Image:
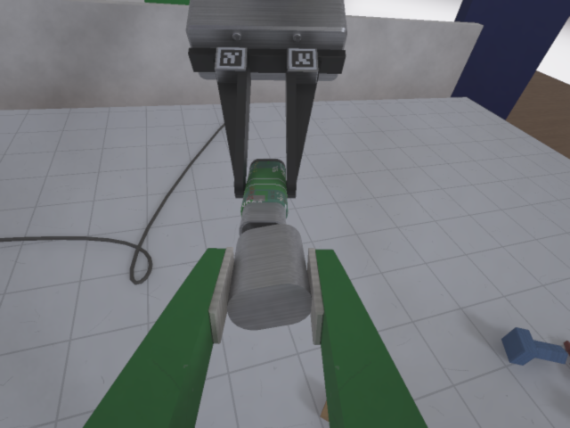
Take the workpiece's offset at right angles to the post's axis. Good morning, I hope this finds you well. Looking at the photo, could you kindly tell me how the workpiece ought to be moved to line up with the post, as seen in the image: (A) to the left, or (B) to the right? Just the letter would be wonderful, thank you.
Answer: A
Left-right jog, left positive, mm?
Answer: 2.9 mm
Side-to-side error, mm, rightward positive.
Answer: 2.9 mm
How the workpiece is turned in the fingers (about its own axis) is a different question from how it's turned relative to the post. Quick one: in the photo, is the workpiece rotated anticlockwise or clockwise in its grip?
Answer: It's rotated anticlockwise in its grip.
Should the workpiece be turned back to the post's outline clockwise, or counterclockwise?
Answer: clockwise
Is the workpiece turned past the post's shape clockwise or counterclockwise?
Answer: counterclockwise
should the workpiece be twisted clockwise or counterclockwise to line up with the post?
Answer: clockwise
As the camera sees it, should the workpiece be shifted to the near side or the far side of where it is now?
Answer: the far side
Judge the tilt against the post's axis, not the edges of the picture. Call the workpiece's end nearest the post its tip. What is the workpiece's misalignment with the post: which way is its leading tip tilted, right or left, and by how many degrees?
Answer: Left, 2 degrees
